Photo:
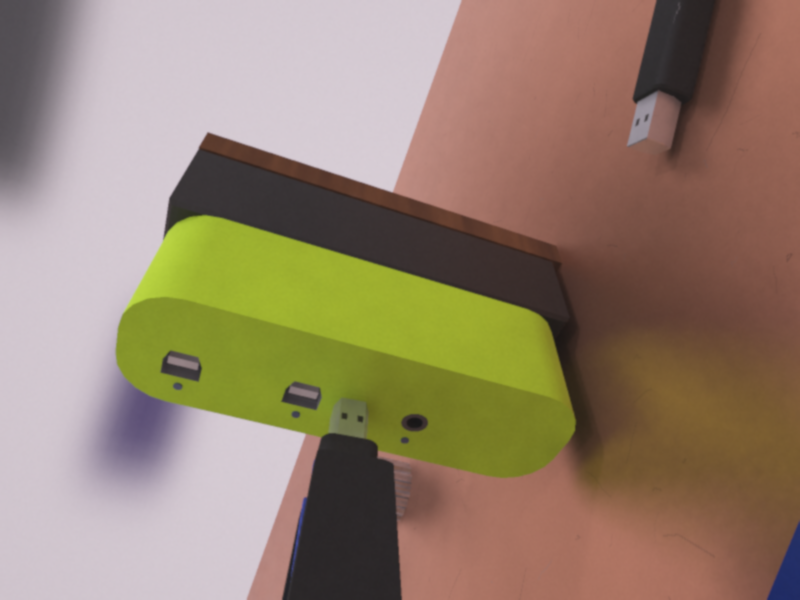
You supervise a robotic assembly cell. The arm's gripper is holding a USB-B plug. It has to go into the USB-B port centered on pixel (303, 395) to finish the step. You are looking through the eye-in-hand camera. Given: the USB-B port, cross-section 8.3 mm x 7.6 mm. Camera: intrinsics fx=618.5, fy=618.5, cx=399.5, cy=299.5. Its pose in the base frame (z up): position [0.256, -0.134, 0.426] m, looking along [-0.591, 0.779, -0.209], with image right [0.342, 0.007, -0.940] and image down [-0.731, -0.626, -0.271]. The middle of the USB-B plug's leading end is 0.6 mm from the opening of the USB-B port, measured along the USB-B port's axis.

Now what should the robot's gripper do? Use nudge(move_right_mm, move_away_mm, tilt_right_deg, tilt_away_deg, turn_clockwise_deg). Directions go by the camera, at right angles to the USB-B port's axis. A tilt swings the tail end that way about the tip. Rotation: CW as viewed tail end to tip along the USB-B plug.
nudge(-11.0, -2.5, 0, 4, 5)
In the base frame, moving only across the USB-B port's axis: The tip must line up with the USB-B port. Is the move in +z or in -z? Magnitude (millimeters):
+z, 11.3 mm
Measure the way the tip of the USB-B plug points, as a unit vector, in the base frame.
[-0.07, 1.00, -0.02]
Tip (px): (350, 410)
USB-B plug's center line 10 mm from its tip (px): (347, 443)
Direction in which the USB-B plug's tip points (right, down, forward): [0.00, -0.57, 0.82]
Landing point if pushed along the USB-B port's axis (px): (350, 408)
